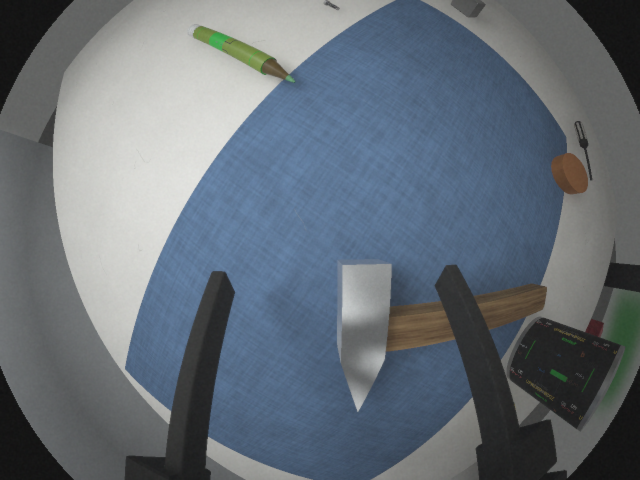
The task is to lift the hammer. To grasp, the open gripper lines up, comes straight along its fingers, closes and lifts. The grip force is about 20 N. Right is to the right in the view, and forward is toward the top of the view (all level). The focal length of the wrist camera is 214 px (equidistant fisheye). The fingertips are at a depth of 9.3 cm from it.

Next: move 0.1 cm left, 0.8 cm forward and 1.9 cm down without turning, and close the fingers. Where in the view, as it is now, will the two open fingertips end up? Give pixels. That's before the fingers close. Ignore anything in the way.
(243, 259) and (420, 255)

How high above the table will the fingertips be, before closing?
0.8 cm

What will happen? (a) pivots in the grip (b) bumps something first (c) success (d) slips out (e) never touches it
c
